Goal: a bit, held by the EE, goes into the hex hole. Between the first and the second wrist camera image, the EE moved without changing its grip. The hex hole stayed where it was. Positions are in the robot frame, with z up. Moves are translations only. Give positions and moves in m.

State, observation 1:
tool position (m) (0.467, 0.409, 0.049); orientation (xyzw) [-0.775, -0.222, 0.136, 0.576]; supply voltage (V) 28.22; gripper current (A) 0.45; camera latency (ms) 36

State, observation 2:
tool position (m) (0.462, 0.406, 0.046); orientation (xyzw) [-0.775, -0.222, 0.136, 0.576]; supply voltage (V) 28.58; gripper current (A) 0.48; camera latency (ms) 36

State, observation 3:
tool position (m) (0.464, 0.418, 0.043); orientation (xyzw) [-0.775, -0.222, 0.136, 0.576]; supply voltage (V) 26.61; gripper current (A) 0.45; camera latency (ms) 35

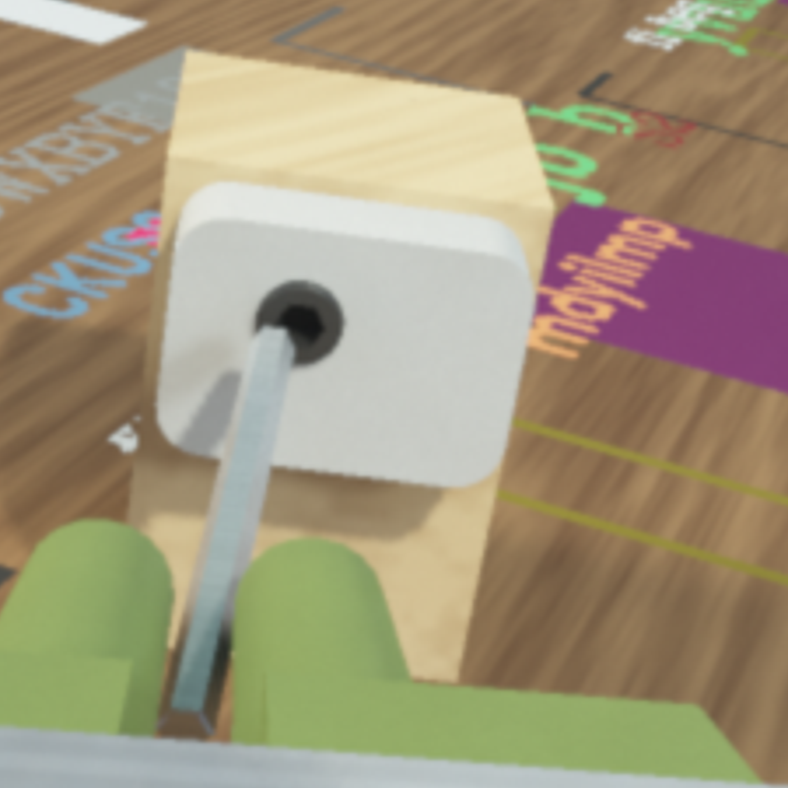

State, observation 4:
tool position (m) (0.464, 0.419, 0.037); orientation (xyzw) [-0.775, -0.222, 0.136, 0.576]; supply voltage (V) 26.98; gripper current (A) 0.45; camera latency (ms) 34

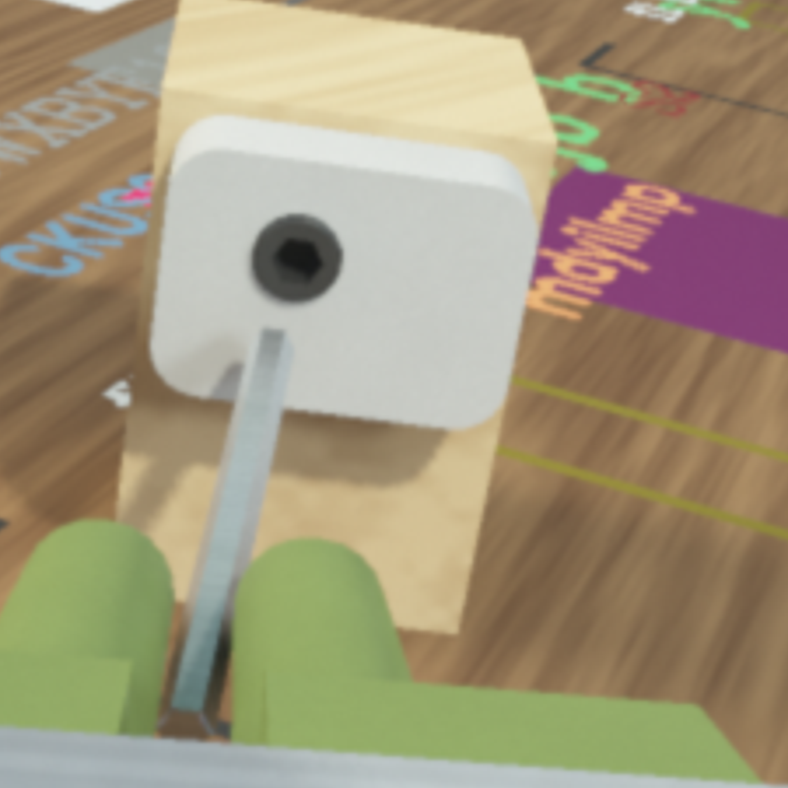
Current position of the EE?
(0.464, 0.419, 0.037)
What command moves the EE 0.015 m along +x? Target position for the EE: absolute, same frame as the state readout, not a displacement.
(0.479, 0.419, 0.037)
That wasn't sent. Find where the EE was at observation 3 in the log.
(0.464, 0.418, 0.043)
